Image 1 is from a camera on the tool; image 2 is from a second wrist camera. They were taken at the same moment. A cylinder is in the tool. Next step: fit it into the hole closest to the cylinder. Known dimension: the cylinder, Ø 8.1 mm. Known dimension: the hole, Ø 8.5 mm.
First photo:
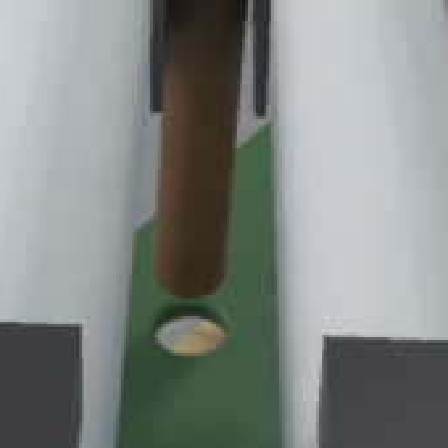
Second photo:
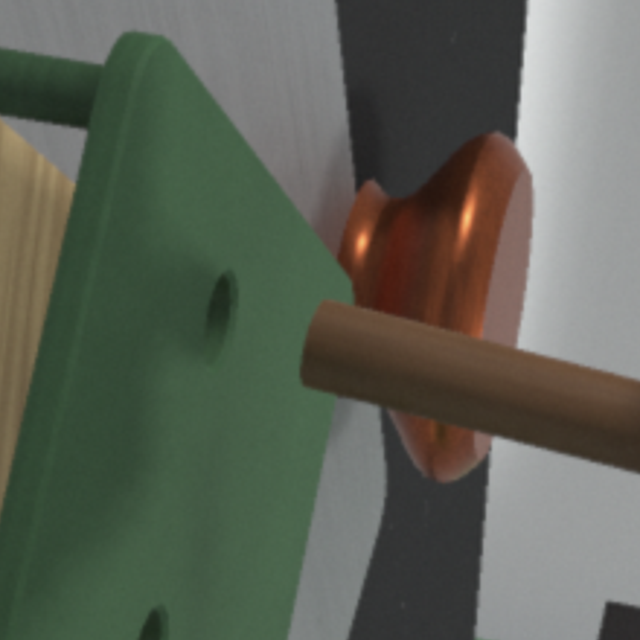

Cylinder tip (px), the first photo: (188,272)
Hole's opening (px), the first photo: (190,325)
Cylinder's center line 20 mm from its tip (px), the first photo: (198,134)
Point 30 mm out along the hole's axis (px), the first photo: (186,111)
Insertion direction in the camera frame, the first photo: [0.03, 0.89, 0.46]
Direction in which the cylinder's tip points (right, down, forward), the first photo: [-0.03, 0.86, 0.52]
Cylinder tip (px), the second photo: (316,343)
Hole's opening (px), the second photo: (221,321)
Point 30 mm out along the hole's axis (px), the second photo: (553,377)
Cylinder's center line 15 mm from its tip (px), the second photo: (479,385)
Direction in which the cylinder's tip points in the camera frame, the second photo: [-0.97, -0.25, 0.01]
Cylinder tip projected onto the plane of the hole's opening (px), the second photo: (217,326)
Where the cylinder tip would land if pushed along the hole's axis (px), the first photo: (189,332)
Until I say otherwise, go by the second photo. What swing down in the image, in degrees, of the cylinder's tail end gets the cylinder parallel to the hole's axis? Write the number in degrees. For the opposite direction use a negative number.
-5
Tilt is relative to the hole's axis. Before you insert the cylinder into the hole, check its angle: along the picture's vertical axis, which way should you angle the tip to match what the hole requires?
Down
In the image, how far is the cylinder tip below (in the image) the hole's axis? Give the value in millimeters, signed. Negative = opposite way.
0
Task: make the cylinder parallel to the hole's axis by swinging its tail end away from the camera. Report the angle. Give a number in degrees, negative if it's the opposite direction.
+1
